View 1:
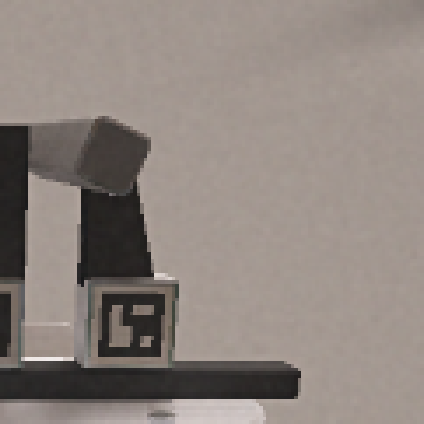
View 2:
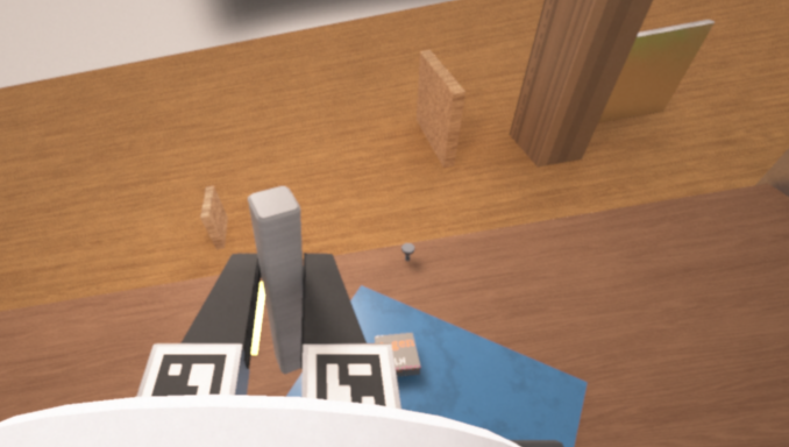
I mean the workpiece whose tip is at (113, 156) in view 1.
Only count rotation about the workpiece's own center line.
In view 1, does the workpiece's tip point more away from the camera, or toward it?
toward
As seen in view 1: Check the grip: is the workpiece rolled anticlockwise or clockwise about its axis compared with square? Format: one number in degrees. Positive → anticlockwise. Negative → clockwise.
-23
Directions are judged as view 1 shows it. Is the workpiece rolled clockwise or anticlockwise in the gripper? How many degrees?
clockwise, 23 degrees
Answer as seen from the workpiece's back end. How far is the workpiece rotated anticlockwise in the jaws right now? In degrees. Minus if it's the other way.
+23
